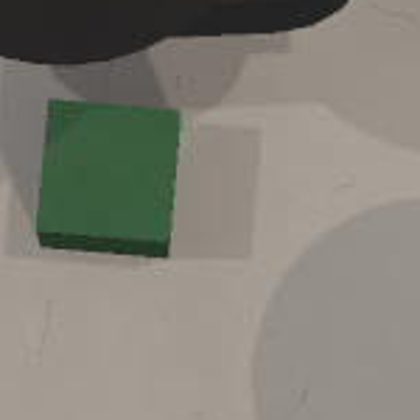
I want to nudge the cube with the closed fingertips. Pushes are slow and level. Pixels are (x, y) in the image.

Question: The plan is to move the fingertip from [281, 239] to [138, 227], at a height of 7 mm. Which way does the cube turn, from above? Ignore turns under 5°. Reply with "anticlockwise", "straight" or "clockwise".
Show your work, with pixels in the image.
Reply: In the image, it goes mostly left.
The center of mass is at [109, 180]. Projected to the push's height, it's at [110, 184].
The push's line passes below the center of mass.
Pushing left, below the center of mass, turns it clockwise.
Answer: clockwise
